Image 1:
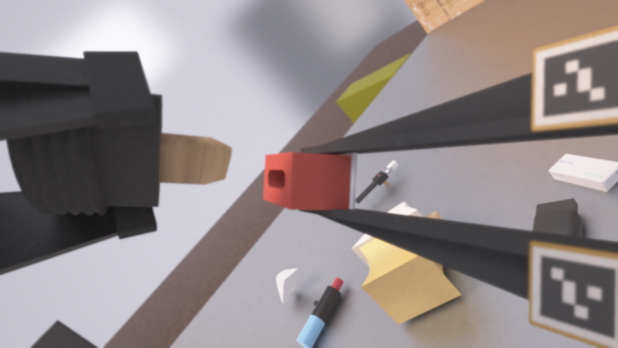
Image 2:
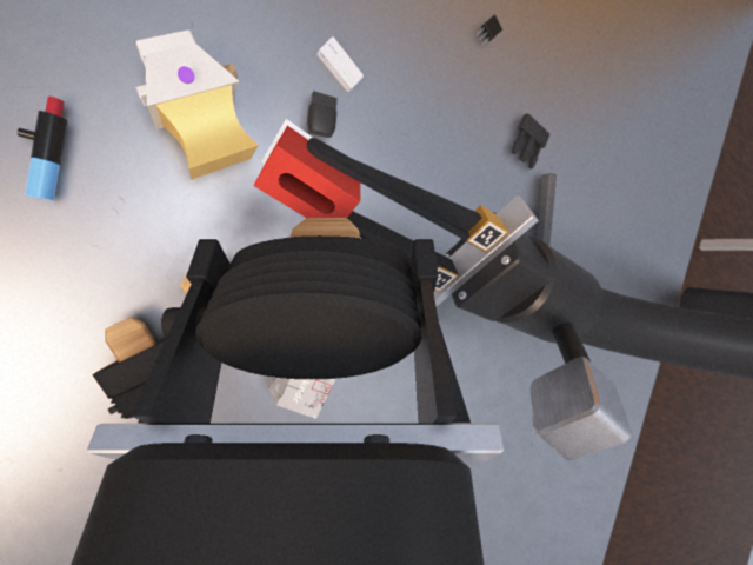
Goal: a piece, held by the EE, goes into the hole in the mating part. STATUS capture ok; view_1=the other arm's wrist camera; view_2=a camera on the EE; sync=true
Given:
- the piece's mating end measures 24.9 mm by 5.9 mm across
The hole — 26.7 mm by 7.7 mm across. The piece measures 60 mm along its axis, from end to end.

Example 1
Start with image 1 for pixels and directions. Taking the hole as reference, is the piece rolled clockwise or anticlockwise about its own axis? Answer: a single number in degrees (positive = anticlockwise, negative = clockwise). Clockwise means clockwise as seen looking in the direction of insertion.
37
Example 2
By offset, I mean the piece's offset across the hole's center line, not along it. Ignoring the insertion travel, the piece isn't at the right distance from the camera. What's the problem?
It's too close to the camera.
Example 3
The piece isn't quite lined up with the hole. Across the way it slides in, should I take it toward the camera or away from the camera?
away
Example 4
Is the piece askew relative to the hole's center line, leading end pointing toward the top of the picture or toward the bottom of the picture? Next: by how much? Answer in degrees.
Down, 1°
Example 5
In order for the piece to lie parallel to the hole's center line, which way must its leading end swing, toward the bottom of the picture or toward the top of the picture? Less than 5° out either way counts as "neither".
neither
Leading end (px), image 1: (228, 163)
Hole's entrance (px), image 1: (275, 178)
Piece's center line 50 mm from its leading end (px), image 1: (71, 153)
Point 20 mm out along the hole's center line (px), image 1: (227, 177)
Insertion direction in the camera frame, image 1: [0.93, 0.04, 0.36]
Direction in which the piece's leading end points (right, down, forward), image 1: [0.93, 0.06, 0.36]
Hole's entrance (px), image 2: (307, 194)
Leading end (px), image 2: (326, 222)
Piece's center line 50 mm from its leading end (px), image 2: (313, 316)
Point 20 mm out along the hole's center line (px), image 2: (300, 219)
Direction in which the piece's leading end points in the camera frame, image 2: [-0.01, -0.65, 0.76]
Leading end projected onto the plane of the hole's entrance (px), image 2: (331, 196)
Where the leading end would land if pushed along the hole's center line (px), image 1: (282, 166)
